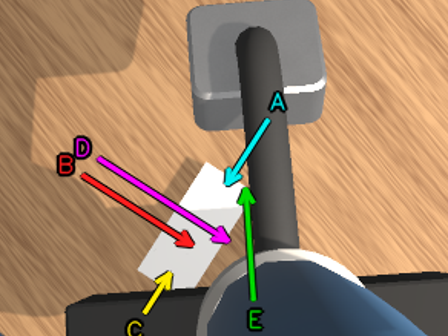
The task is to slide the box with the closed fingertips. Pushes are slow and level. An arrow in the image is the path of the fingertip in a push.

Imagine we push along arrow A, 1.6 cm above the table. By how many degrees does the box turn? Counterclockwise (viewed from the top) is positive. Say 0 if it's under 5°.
0
